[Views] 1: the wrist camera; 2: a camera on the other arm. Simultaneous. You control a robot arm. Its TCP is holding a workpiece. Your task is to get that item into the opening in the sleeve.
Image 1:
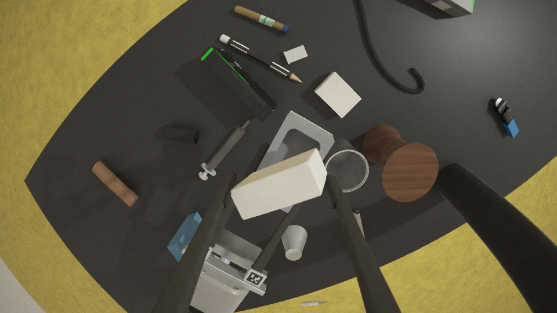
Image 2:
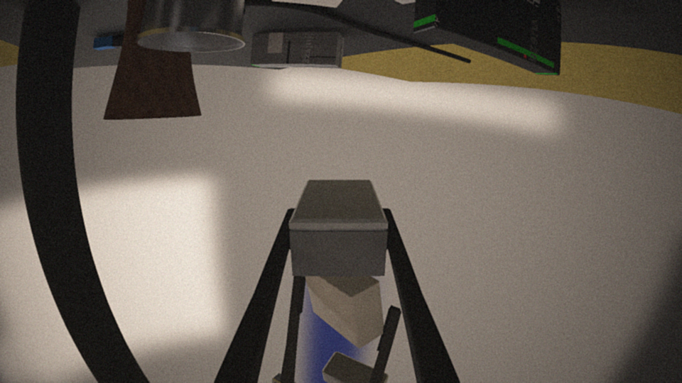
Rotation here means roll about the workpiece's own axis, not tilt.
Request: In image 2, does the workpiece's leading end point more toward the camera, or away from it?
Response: toward
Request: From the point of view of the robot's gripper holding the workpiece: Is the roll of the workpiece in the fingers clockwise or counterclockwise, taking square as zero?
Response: counterclockwise
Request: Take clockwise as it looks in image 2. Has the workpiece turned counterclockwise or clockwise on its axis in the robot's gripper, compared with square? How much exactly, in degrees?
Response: clockwise, 25°
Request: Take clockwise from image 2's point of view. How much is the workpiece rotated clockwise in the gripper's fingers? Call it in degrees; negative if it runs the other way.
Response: 25
